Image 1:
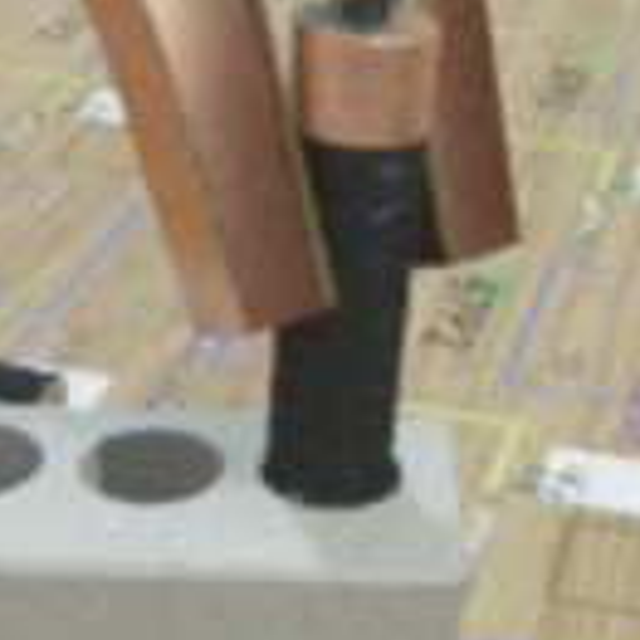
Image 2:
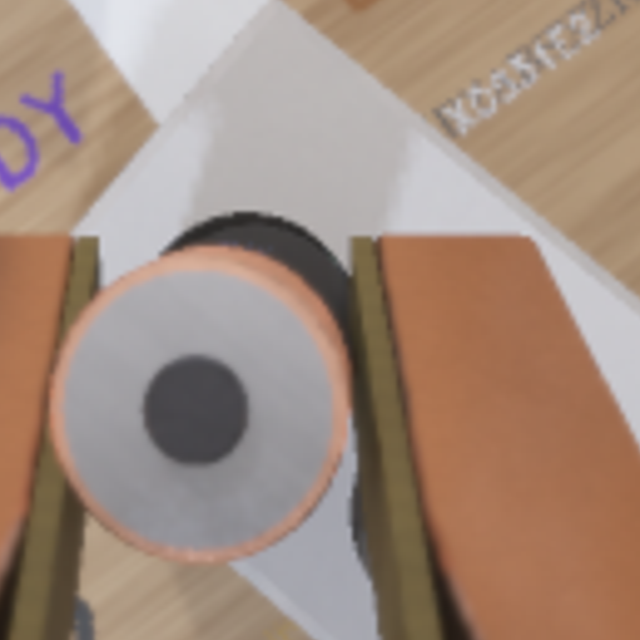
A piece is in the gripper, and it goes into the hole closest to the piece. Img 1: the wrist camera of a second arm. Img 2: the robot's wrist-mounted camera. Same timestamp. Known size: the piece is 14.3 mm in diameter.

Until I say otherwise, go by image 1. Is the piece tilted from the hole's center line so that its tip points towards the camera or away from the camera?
towards

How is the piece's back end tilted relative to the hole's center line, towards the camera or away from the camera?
away
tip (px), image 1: (328, 468)
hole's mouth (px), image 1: (331, 471)
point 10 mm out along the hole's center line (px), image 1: (333, 393)
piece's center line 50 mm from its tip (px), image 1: (366, 16)
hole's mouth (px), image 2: (247, 326)
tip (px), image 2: (256, 325)
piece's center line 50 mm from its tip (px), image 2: (197, 408)
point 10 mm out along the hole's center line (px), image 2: (249, 337)
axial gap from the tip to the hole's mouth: 0.6 mm
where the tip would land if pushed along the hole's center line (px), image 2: (256, 324)
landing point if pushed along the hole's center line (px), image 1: (328, 473)

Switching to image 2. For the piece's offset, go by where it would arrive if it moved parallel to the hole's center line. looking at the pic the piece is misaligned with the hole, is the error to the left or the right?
to the right
